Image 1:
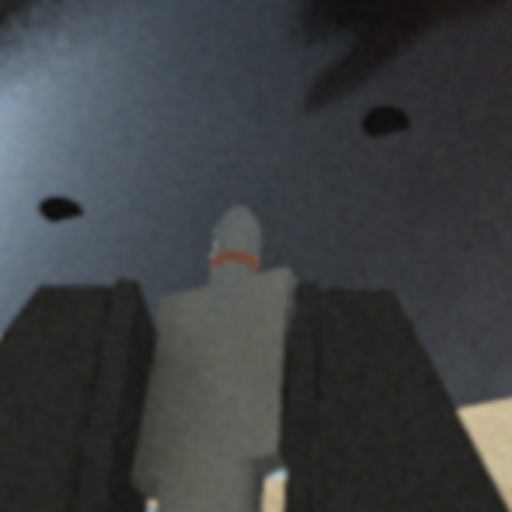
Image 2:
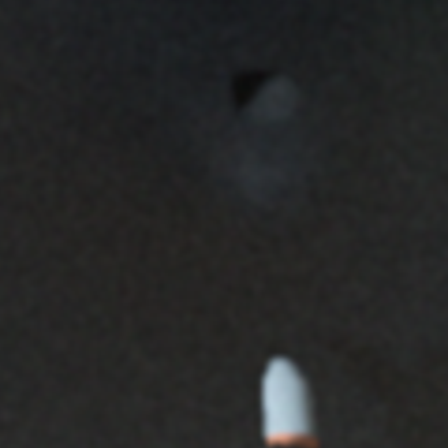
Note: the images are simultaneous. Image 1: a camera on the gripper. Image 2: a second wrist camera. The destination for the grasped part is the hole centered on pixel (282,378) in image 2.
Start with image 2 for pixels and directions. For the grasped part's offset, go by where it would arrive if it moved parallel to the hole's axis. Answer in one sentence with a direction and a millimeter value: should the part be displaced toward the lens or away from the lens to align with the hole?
It should be displaced 15 mm away from the lens.
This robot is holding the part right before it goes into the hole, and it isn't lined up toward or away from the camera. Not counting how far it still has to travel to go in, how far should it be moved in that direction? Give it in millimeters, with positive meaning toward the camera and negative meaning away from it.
-15 mm
